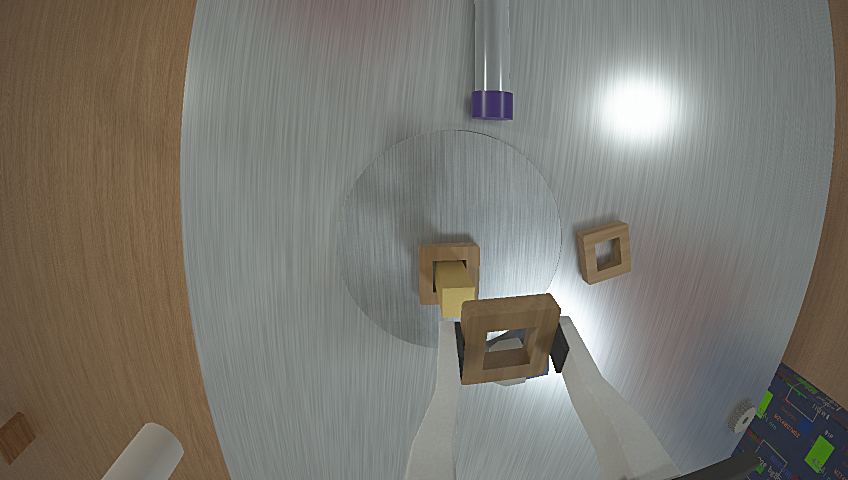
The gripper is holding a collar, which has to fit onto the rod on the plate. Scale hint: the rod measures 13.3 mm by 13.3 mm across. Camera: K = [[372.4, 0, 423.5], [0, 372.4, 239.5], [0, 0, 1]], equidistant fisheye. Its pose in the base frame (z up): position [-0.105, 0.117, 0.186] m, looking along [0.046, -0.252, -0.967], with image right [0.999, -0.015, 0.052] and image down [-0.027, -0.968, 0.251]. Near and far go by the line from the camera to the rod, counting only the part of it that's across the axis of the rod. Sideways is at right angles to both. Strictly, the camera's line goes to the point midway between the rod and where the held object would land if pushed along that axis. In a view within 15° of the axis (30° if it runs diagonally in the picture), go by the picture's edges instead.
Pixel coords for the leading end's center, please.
(503, 332)

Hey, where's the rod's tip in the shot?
(458, 302)

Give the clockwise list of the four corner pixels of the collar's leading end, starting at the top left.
(461, 300), (552, 292), (536, 358), (456, 368)

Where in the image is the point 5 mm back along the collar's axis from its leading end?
(507, 342)

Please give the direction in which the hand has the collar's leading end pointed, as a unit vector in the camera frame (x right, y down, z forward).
[-0.11, -0.45, 0.88]

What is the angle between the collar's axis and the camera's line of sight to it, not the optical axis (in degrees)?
45.4

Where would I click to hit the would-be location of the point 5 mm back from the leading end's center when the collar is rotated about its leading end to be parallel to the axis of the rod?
(506, 340)

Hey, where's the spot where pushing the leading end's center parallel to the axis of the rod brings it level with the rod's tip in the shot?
(483, 293)

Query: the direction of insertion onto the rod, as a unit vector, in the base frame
[0.00, 0.00, -1.00]

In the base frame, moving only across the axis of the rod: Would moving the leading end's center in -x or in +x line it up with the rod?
-x

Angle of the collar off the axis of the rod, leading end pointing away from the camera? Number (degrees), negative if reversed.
-13.0

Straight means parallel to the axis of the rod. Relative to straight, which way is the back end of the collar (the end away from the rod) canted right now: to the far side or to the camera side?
Far side

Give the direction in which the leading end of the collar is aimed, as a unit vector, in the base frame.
[-0.06, 0.22, -0.97]

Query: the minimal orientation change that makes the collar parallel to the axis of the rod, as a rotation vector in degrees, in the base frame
[-13, -3, 0]

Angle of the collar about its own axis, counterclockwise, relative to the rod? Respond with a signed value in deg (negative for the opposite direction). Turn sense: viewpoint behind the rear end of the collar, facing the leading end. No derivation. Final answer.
0.1

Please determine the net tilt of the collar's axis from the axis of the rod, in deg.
13.1
